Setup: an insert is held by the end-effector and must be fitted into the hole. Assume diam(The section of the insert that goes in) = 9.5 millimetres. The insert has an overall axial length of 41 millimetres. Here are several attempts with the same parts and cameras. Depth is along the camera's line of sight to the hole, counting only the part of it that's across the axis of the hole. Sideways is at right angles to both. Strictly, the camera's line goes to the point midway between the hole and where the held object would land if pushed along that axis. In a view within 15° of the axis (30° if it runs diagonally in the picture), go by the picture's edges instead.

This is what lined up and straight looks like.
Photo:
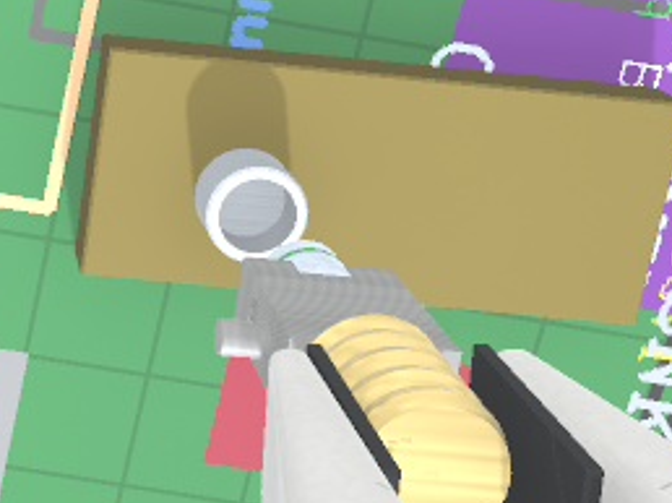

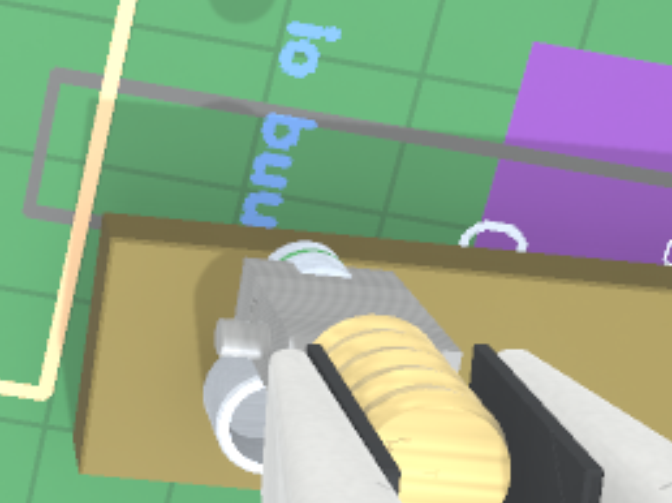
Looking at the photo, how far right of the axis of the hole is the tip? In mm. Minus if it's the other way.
10.8
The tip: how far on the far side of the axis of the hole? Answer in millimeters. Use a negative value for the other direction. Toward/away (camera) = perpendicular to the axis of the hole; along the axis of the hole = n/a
-15.4
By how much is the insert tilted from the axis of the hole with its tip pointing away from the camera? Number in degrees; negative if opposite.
0
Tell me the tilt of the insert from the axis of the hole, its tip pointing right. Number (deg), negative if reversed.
0

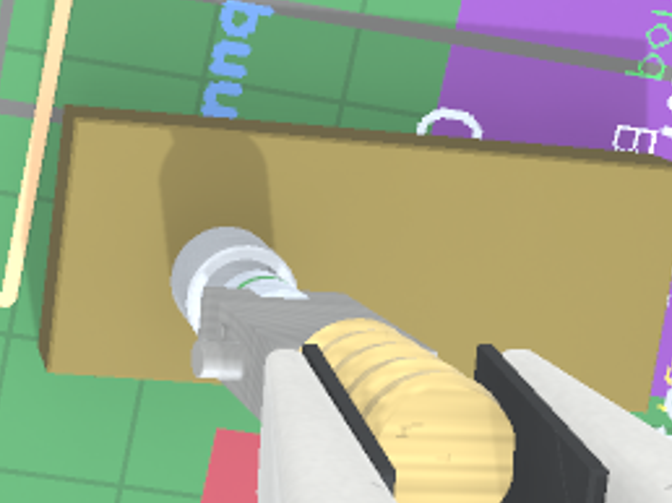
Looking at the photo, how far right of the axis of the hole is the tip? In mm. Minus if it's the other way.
0.0
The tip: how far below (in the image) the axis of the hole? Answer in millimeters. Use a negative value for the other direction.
0.0
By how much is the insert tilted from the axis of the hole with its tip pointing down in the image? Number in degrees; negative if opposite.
2
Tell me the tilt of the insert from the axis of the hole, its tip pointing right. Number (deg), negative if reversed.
-5

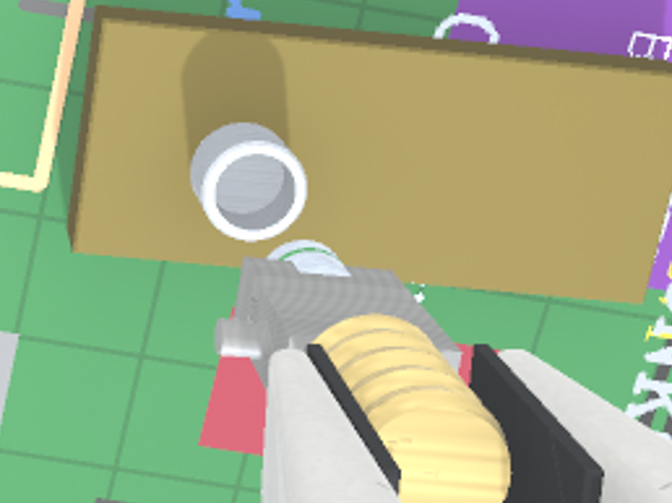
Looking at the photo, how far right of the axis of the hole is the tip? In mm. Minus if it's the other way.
1.5
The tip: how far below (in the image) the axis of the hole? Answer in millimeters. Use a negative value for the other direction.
4.5
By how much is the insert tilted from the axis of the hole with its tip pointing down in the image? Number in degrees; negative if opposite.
1
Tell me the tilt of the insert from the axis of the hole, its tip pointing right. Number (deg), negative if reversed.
0
